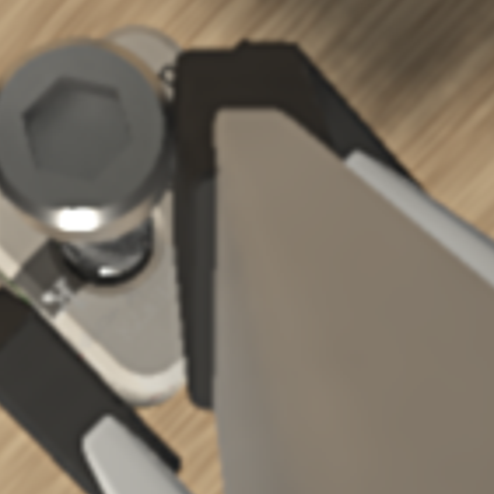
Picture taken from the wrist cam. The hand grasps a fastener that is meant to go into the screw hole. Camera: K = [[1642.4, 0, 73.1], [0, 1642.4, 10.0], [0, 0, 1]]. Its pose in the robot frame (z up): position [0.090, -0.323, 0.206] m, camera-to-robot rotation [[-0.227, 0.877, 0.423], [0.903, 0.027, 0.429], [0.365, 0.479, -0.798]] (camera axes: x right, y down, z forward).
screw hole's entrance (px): x=106, y=236
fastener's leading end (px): x=106, y=227
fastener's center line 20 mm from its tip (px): x=94, y=188
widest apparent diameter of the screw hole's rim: 100 px
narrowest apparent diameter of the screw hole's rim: 98 px
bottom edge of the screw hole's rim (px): x=106, y=286
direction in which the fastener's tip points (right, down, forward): [0.07, 0.30, 0.95]
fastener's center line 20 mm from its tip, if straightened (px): x=106, y=189
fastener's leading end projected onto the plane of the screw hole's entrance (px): x=106, y=255
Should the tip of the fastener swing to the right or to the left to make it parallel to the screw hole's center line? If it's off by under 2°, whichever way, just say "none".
left
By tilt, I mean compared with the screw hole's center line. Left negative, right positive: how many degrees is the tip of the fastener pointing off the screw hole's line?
3°
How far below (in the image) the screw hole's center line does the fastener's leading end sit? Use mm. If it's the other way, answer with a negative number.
2.2
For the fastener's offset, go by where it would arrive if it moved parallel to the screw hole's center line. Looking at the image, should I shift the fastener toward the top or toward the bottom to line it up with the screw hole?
Shift it toward the top of the image.
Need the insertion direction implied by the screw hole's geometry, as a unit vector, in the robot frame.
[0.66, 0.43, -0.61]
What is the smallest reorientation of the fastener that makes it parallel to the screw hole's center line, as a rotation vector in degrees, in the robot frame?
[-2, 1, -2]
